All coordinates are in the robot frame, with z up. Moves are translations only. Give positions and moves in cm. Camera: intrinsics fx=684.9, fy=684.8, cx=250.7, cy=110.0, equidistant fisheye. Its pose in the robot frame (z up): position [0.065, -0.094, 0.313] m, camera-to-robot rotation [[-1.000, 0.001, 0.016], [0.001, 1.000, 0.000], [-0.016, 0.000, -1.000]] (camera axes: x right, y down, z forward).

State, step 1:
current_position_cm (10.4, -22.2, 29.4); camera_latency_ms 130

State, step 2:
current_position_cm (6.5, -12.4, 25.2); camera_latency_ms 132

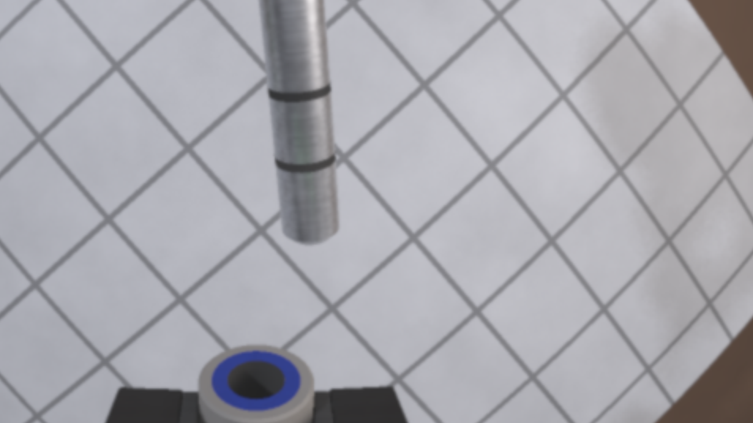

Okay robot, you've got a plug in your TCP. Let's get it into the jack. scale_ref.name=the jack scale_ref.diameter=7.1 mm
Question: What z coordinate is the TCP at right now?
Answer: 25.2 cm
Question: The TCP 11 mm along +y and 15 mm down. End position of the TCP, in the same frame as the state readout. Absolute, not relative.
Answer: (6.5, -11.3, 23.7)
